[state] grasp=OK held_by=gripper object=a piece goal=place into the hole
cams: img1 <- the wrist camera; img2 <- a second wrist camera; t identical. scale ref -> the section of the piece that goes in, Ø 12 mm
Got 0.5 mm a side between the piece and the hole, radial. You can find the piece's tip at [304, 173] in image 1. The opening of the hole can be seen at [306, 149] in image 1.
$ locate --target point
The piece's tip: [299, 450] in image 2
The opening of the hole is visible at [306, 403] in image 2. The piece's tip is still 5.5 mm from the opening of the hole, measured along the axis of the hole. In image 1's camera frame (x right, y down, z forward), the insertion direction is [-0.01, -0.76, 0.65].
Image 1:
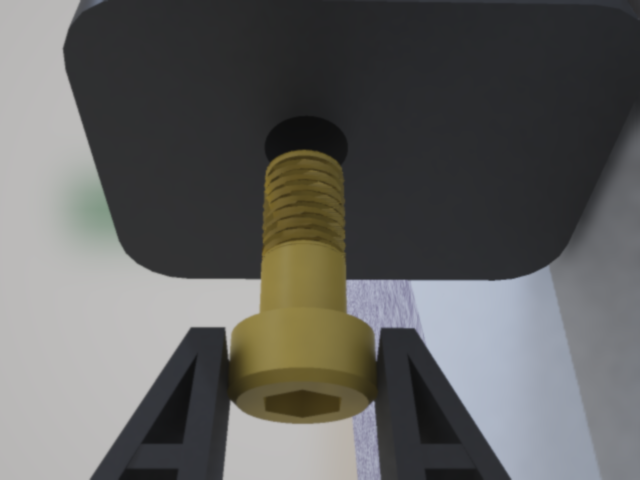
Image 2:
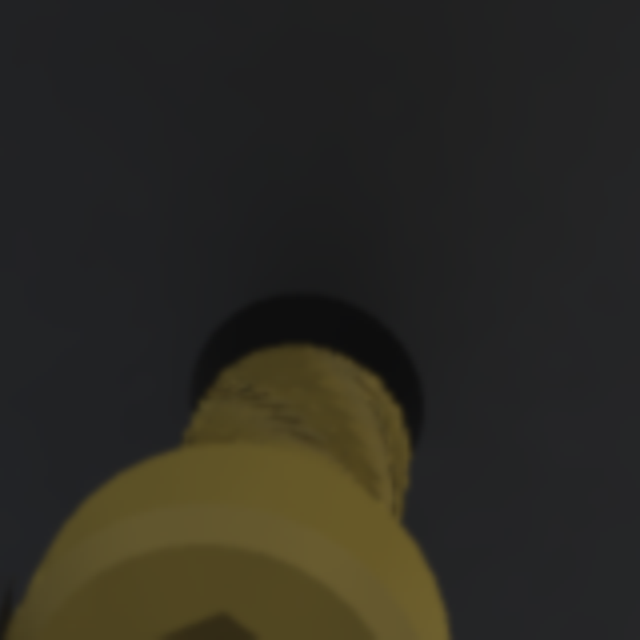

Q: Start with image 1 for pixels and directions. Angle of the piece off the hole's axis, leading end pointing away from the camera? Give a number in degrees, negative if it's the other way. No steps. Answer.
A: -9
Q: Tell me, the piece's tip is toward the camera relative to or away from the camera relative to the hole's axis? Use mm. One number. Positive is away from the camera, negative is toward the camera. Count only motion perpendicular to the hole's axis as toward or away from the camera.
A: 0.0
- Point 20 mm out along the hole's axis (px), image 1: [305, 246]
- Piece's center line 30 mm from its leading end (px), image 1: [302, 361]
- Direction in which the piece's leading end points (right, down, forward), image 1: [0.00, -0.85, 0.53]
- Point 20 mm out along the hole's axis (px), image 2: [258, 594]
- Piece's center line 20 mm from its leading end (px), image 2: [255, 593]
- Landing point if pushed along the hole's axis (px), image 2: [311, 403]
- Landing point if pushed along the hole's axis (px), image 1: [304, 149]
